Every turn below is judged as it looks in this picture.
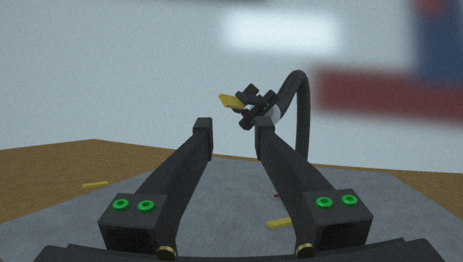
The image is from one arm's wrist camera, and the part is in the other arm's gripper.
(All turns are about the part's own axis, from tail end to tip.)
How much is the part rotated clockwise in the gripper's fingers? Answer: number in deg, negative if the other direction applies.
+13
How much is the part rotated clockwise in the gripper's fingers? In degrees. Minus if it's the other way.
+13
